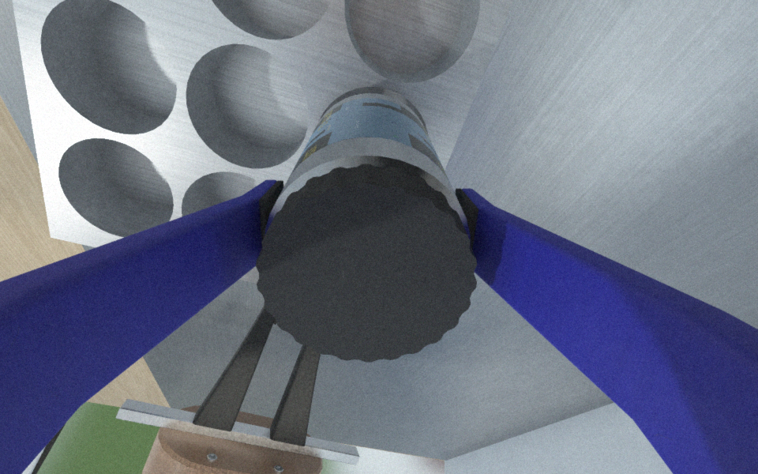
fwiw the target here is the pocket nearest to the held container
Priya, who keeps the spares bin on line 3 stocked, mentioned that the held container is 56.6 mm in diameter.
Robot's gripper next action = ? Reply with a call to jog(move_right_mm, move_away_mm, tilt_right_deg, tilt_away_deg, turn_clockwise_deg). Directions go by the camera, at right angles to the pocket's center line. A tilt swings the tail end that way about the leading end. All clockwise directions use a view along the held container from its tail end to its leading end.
jog(0.5, 0.2, 0, 0, 0)
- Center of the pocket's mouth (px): (371, 147)
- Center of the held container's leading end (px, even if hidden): (370, 154)
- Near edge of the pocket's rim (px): (373, 86)
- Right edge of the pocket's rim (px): (428, 149)
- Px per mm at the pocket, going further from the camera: 1.9
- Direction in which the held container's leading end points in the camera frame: [-0.01, -0.51, 0.86]
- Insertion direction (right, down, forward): [-0.01, -0.50, 0.86]
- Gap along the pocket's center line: 13 mm
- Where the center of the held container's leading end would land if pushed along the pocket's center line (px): (370, 147)
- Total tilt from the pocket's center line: 0°
